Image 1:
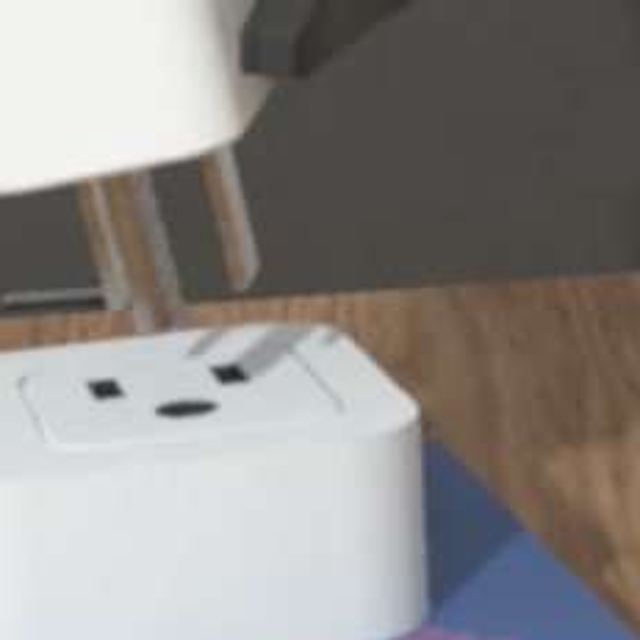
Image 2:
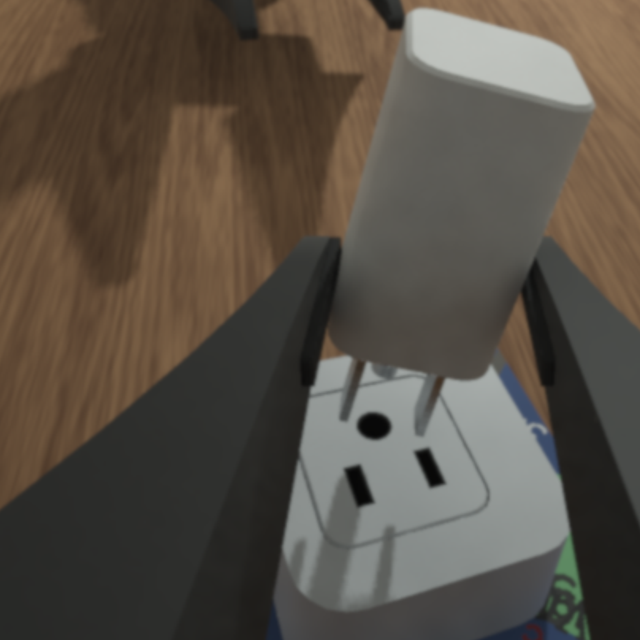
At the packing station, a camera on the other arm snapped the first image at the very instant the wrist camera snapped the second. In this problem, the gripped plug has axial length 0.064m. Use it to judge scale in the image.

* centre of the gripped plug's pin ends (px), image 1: (175, 309)
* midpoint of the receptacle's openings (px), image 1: (176, 394)
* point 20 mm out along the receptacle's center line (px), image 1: (160, 194)
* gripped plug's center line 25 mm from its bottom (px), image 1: (111, 57)
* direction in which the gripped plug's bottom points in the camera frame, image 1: [0.25, 0.89, 0.37]
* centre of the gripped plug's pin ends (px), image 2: (382, 394)
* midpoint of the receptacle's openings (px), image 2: (384, 451)
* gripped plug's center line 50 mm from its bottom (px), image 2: (468, 140)
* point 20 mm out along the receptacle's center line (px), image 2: (396, 369)
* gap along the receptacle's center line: 9.6 mm
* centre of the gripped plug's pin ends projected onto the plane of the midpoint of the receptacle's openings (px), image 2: (377, 432)
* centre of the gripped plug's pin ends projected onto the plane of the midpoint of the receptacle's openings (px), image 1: (182, 404)
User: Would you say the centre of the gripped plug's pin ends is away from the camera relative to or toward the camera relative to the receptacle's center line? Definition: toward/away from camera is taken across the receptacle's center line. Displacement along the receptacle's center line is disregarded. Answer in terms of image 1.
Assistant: toward
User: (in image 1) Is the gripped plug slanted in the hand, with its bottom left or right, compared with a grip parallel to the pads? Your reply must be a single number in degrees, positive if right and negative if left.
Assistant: +15.8
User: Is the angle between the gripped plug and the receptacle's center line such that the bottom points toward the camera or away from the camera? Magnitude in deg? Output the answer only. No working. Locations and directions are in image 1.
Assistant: away, 2.5 degrees
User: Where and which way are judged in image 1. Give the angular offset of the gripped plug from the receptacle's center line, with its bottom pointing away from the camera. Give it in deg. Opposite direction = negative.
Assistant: +2.5
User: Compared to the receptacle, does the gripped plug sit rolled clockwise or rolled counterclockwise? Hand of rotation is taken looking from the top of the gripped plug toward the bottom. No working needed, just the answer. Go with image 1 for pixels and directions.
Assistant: clockwise
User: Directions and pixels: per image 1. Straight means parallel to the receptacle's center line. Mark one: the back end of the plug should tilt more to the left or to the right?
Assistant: right
